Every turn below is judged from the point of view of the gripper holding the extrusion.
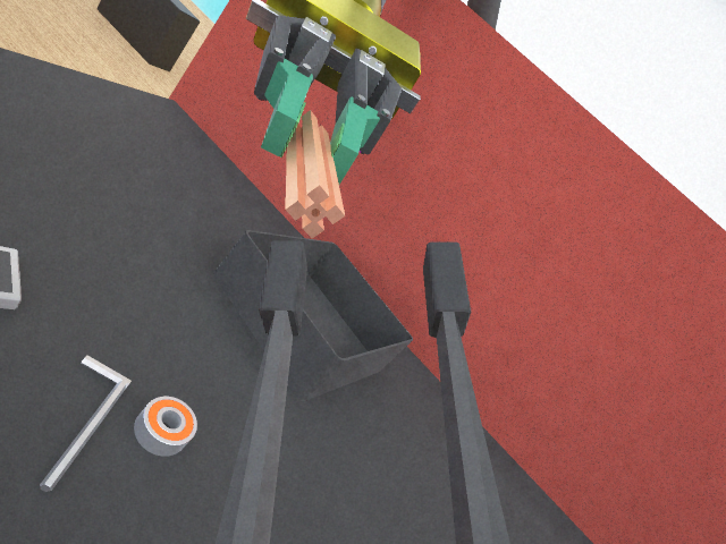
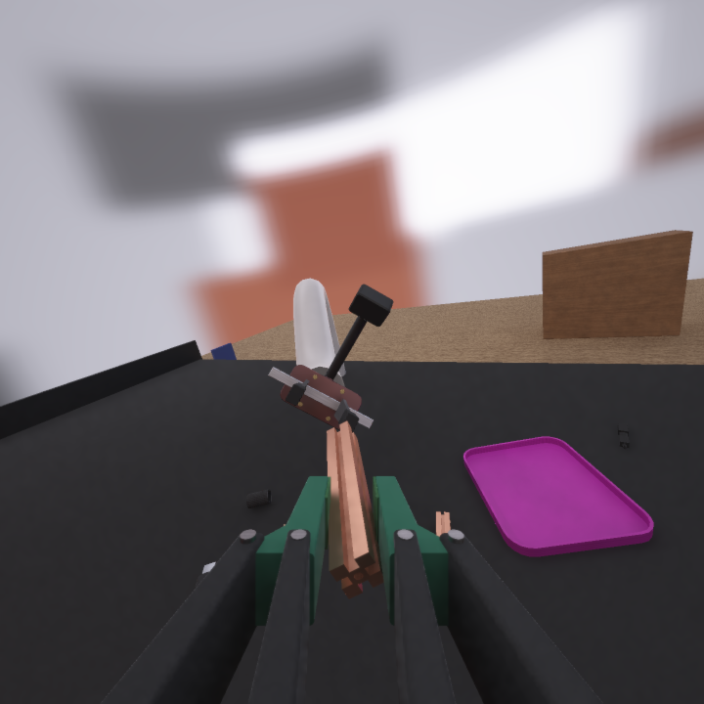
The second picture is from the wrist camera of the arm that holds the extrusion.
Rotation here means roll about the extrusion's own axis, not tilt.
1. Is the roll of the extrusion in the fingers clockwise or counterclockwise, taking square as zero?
counterclockwise
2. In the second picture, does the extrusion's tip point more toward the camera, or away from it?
away
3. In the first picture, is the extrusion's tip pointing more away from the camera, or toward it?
toward
